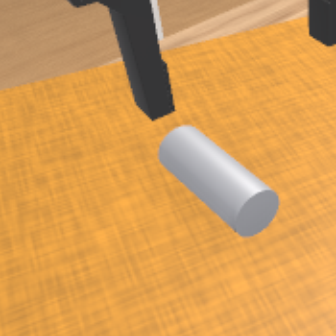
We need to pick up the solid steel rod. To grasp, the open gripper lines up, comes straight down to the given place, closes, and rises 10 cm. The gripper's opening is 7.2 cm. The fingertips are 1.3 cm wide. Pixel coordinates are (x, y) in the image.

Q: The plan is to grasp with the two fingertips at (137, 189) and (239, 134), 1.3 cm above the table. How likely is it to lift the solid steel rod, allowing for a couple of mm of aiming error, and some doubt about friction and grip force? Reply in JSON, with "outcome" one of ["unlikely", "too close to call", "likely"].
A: {"outcome": "likely"}
